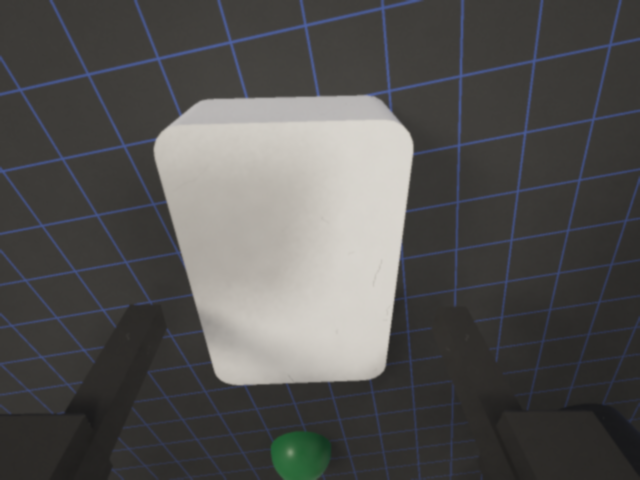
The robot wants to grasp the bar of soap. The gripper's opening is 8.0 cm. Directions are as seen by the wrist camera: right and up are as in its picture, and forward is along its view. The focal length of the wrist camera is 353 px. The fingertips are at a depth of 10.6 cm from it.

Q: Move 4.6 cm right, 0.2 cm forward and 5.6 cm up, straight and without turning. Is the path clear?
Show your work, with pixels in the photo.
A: Path of the gripper's tip: (301, 312) to (453, 127)
Height above the table: 3.0 cm to -0.1 cm
After 1.2 cm, a finger hits the bar of soap at (187, 272).
Answer: No.

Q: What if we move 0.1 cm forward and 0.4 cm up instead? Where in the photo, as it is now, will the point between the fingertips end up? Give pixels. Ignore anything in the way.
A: (301, 297)

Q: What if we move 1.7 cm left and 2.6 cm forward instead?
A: (260, 298)

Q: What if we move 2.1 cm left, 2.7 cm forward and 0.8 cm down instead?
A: (249, 318)
